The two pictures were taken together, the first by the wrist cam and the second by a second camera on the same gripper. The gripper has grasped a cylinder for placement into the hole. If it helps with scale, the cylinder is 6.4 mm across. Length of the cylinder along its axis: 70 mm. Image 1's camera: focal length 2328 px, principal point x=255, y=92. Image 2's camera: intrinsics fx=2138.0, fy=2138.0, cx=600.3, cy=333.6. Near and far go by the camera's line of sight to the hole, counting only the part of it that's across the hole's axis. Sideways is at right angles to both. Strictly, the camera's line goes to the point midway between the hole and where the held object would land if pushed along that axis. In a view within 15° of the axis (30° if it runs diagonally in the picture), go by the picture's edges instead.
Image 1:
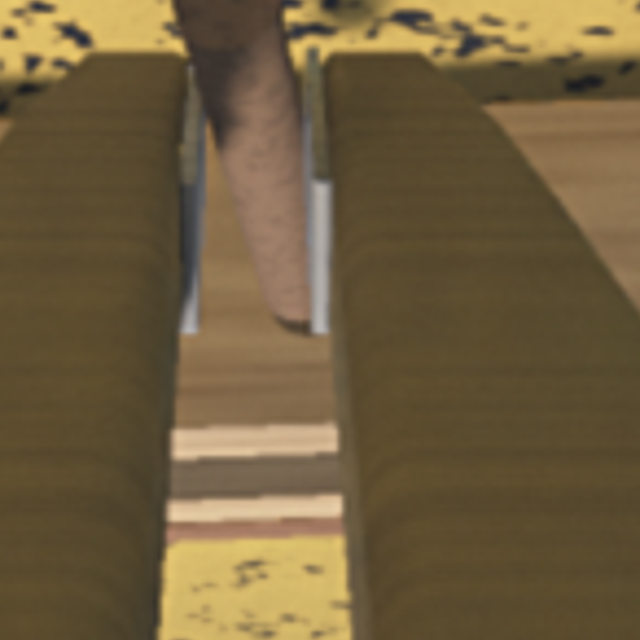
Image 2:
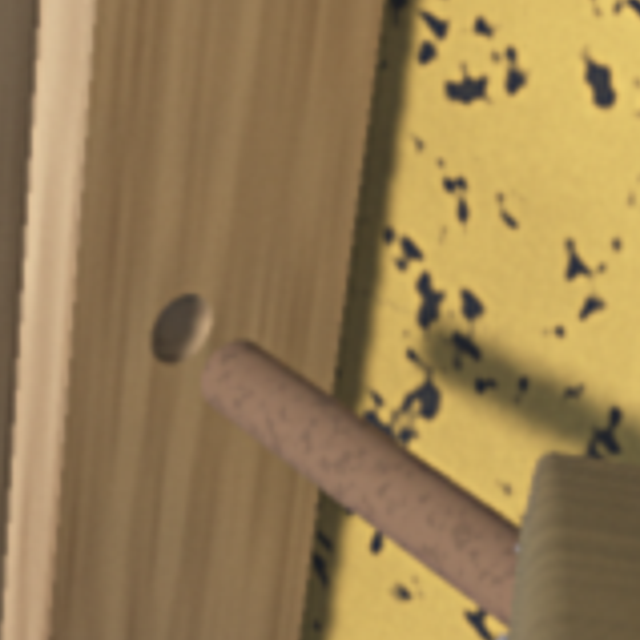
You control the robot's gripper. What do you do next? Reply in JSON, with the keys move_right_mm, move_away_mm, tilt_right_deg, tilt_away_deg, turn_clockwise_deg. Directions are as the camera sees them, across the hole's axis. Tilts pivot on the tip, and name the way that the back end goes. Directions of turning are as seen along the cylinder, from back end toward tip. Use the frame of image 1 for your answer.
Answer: {"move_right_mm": 0.8, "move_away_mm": 2.9, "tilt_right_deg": 4, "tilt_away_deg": 10, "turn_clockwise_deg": 0}
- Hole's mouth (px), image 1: x=306, y=302
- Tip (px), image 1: x=298, y=285
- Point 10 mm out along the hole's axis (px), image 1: x=308, y=256
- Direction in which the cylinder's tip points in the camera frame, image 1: [0.08, 0.32, 0.95]
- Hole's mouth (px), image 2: x=181, y=329
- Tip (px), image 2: x=234, y=375
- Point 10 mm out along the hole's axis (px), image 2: x=256, y=376
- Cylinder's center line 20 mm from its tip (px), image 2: x=369, y=472
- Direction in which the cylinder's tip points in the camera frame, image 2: [-0.63, -0.36, 0.69]
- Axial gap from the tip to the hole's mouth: 10.3 mm
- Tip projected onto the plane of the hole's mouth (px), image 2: x=156, y=325
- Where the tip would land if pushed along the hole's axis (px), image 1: x=297, y=331

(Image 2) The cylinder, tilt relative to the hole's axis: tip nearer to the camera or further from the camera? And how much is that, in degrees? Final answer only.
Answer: 11 deg further
